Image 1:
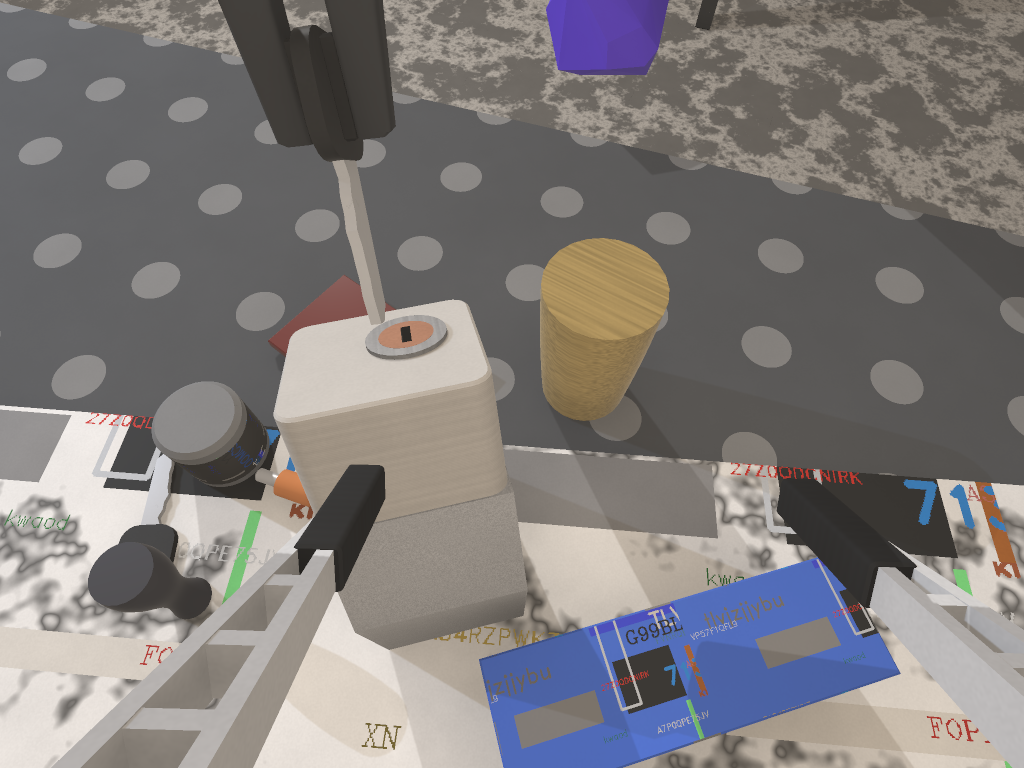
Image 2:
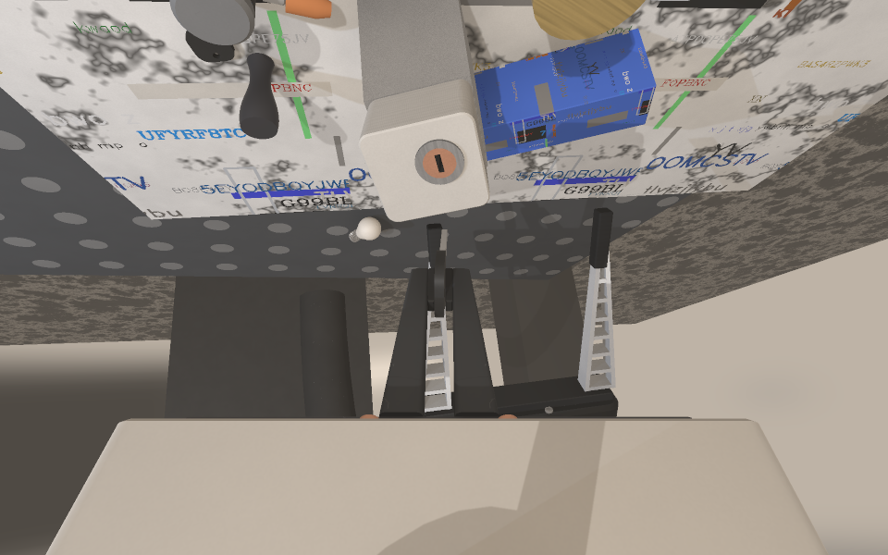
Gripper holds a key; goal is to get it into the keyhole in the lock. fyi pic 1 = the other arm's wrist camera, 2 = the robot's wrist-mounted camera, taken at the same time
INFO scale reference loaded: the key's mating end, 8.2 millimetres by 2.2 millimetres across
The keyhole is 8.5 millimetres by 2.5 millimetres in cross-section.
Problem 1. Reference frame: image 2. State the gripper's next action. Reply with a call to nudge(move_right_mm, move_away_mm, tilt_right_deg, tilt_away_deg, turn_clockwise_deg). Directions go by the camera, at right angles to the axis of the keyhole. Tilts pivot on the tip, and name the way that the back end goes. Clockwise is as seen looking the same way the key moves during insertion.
nudge(-2.4, -25.5, 2, 15, -14)
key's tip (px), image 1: (377, 323)
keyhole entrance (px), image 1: (406, 334)
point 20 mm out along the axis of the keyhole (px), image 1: (388, 260)
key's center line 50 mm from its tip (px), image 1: (319, 45)
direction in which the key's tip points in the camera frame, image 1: [0.13, 0.93, 0.33]
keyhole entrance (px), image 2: (439, 163)
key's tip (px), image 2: (444, 235)
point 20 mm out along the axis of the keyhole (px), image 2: (439, 190)
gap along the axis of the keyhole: 16.6 mm
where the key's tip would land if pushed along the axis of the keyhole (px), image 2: (444, 212)
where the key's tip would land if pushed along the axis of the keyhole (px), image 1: (395, 389)
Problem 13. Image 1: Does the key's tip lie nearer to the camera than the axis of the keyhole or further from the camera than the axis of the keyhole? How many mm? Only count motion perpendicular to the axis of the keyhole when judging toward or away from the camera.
nearer, 25.0 mm
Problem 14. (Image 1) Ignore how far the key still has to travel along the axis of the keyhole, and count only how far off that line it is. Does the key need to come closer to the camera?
No.
